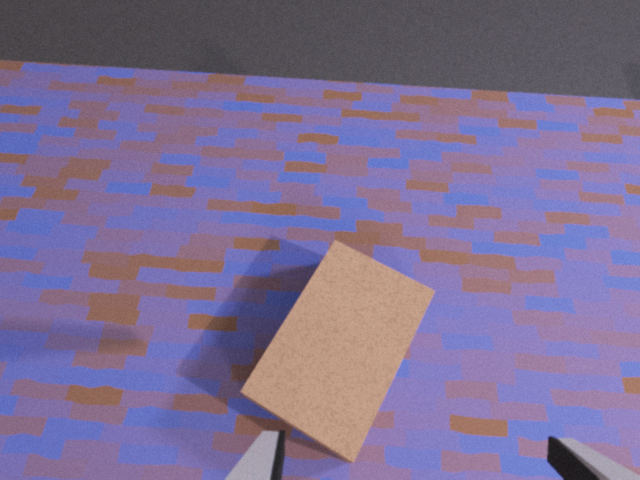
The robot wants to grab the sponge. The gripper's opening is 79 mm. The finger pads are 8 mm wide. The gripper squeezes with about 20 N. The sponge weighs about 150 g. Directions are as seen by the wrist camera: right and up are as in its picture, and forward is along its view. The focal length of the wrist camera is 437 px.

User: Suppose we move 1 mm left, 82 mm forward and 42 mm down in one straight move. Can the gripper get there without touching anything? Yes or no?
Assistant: Yes

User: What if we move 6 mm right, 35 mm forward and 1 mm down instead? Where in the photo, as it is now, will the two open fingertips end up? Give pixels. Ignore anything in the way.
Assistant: [308, 402] and [514, 407]

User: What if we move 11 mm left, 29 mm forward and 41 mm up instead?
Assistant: [261, 294] and [475, 299]
